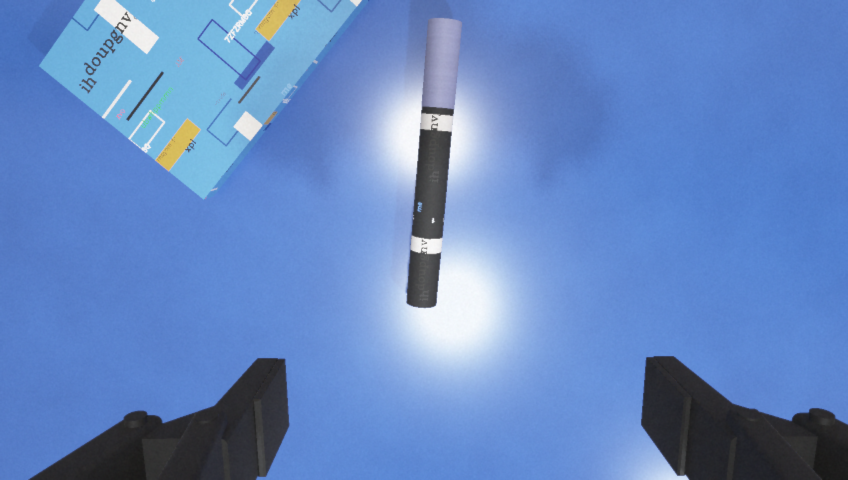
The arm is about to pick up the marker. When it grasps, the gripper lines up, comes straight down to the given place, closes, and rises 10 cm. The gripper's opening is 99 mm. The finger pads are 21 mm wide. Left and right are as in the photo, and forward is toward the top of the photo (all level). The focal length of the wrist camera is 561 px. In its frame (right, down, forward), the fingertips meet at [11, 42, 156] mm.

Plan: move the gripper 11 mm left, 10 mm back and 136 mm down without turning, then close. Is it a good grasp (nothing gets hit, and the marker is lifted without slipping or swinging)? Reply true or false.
true
